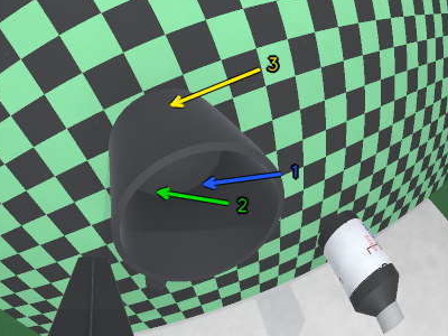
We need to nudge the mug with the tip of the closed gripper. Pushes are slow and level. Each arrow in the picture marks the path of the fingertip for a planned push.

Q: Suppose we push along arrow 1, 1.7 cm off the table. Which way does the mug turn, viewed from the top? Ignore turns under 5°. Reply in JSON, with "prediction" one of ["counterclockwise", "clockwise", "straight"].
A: {"prediction": "clockwise"}
